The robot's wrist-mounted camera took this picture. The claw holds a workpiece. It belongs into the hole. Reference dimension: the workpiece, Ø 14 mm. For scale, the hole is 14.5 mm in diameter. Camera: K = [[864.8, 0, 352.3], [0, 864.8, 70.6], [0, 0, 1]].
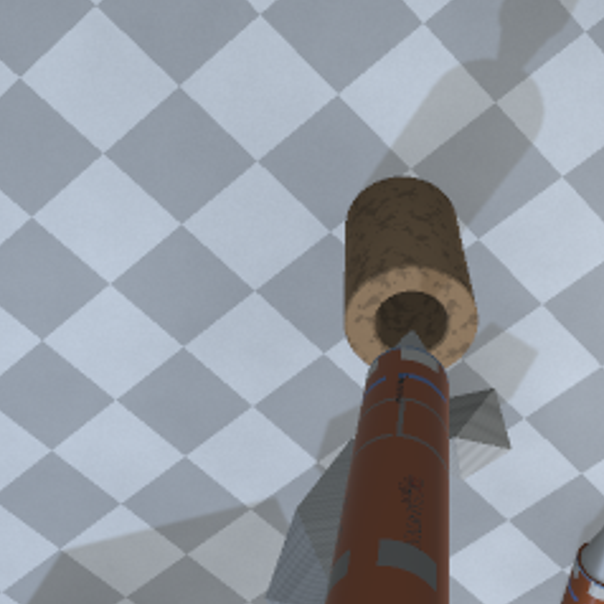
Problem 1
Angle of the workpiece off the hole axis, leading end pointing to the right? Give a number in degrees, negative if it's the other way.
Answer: 5
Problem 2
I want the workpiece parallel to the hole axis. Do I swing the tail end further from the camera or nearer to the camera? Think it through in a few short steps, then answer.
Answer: If it were straight, the workpiece would be seen about 38° from end-on
It's seen about 26° from end-on
Its tail end leans 38 - 26 = 12° nearer to the camera, so its leading end points further from the camera
Answer: Further
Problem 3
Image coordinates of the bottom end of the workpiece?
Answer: (412, 334)
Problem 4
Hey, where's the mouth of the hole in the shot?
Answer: (411, 323)
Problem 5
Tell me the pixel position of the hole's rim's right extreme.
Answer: (448, 320)
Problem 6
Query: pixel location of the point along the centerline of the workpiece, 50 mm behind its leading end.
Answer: (395, 508)
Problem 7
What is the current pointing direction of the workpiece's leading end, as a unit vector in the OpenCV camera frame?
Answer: [0.11, -0.16, 0.98]
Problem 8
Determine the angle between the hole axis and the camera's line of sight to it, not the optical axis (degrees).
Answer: 37°
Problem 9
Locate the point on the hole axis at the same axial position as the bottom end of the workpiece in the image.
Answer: (412, 338)
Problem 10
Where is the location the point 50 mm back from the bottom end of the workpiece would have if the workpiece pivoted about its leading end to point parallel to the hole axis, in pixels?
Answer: (435, 570)
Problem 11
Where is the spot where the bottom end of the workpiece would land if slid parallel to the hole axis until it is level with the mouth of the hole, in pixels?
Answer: (410, 319)
